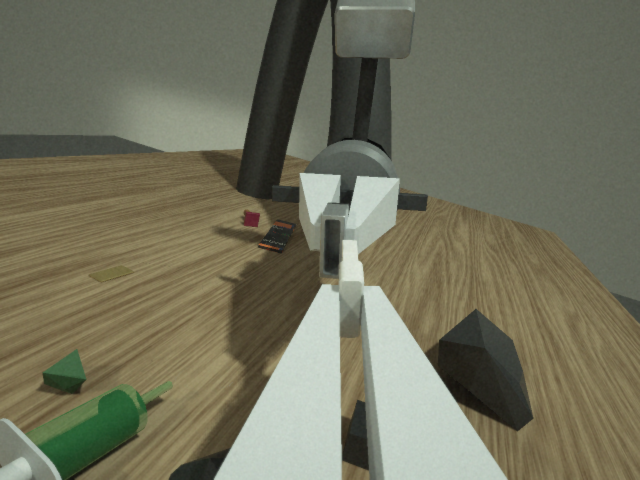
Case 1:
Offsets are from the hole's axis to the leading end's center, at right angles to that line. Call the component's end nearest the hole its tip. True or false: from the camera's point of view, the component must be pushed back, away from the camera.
False
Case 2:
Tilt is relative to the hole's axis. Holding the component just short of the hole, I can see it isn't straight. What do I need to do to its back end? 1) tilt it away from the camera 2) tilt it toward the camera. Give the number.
2
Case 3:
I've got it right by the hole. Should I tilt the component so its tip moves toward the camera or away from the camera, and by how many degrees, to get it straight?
Tip away from the camera, 10°
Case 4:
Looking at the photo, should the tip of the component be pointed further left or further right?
It should be pointed further right.
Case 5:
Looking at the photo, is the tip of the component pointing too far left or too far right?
It's pointing too far left.
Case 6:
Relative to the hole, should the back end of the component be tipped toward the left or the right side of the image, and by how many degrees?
Toward the left side, 8 degrees
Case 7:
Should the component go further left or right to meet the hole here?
left
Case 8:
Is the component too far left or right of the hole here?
right
